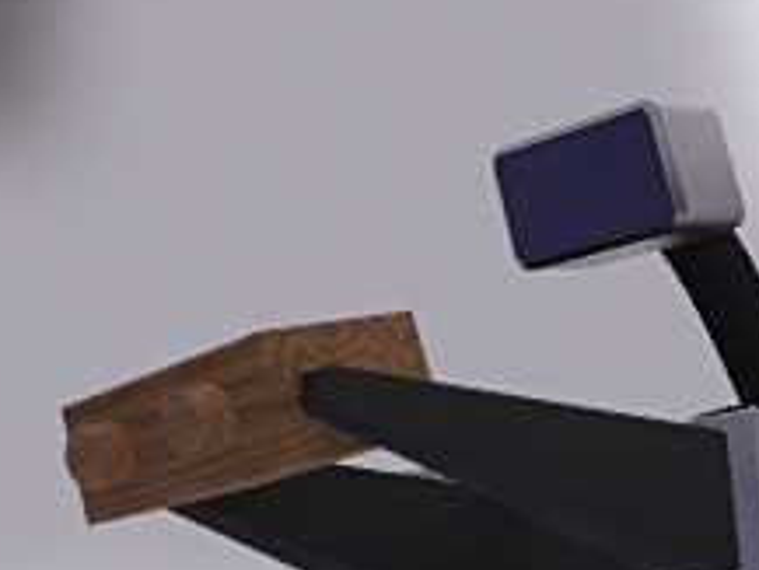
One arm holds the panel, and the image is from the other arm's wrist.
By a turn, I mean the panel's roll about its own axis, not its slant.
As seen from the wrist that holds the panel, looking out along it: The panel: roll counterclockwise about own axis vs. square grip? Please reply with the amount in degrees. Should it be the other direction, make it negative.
-4
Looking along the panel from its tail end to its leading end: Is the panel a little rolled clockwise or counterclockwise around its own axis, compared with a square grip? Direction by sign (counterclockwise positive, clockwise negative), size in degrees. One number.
-4
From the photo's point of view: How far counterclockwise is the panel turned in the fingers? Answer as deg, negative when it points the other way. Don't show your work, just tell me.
4
